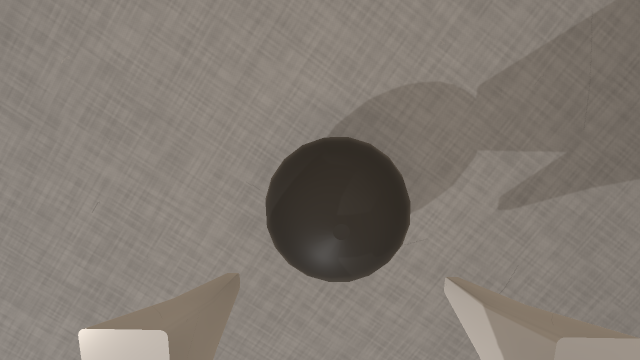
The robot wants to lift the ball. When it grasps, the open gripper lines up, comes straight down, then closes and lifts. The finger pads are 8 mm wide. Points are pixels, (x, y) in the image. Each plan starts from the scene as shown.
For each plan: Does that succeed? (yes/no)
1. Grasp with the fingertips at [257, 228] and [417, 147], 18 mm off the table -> yes
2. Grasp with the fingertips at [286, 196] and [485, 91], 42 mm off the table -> no
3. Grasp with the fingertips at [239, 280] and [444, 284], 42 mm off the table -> no
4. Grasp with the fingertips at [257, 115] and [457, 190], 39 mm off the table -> no
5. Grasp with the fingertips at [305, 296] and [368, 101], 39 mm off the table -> yes
